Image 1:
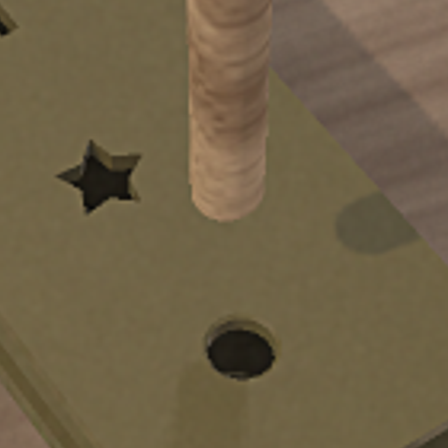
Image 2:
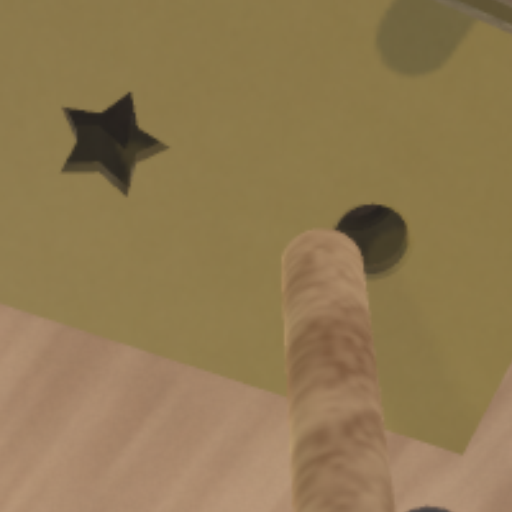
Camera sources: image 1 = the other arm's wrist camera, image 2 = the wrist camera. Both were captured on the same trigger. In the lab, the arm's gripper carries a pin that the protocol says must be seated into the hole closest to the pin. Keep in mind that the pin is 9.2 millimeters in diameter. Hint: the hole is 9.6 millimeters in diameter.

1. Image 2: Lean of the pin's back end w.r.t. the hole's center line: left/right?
Left

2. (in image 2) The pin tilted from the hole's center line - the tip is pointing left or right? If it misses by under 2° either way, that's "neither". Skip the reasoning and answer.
Right

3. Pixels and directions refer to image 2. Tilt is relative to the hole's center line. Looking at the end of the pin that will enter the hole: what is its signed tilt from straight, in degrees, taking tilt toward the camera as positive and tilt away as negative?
1.7°

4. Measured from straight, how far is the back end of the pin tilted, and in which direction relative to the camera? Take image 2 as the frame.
1.7°, away from the camera

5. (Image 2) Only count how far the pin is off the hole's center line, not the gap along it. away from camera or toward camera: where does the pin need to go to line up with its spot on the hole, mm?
away from camera, 9 mm

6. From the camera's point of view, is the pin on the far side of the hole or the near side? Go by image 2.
The near side

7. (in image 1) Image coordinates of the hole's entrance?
(242, 346)

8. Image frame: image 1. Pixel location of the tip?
(227, 190)

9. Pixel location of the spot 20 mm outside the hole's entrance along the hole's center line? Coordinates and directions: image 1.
(256, 264)

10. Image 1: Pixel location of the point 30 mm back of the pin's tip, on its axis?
(229, 28)

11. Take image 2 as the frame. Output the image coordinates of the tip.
(322, 265)

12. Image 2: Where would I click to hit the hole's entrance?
(371, 241)

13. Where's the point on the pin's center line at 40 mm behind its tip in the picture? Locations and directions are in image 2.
(339, 462)

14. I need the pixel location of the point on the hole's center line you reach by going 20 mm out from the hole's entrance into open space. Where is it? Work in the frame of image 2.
(394, 311)

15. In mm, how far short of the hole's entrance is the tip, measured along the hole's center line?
21 mm

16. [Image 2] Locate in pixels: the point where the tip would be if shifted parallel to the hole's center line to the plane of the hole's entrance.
(303, 193)

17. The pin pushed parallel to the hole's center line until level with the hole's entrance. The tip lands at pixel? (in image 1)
(214, 283)
